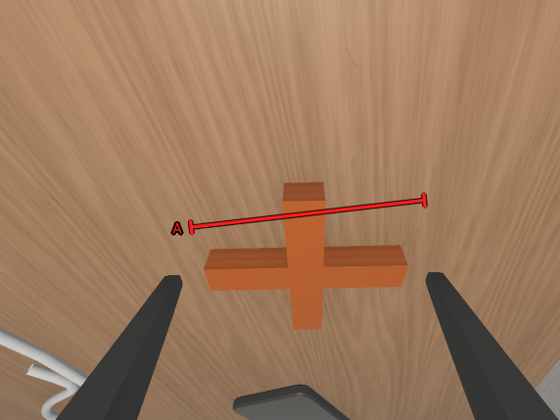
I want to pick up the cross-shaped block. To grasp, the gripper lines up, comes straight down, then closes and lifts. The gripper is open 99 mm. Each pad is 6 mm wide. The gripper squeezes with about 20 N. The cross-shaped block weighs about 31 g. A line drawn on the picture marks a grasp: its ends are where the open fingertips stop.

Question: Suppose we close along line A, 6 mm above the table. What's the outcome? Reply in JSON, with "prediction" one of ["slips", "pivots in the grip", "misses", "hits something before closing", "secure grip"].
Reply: {"prediction": "secure grip"}
